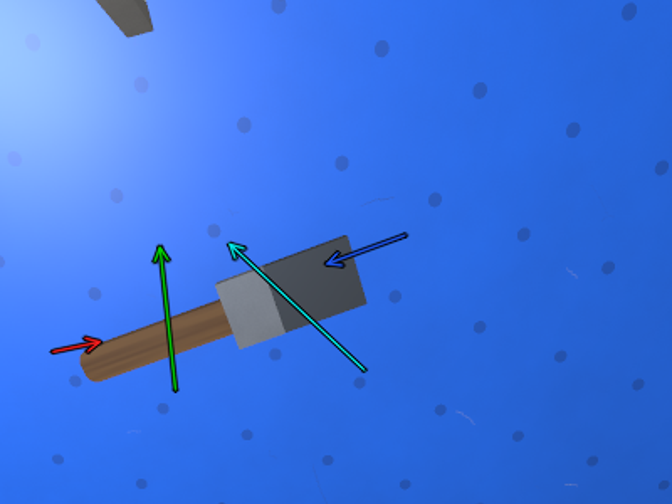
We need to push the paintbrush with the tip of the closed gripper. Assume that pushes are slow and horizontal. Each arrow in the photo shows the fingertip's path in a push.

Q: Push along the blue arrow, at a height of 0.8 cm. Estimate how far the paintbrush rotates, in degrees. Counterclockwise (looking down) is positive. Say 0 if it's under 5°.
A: 0
